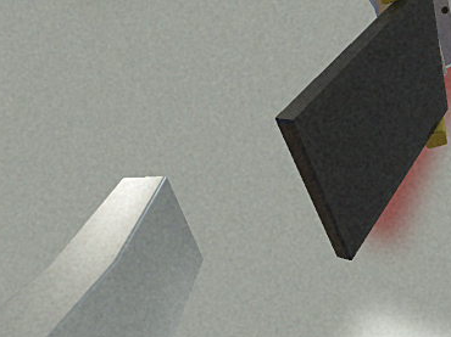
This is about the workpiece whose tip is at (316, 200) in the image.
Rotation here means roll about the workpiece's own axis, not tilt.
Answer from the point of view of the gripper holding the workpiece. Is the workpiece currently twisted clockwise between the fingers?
no
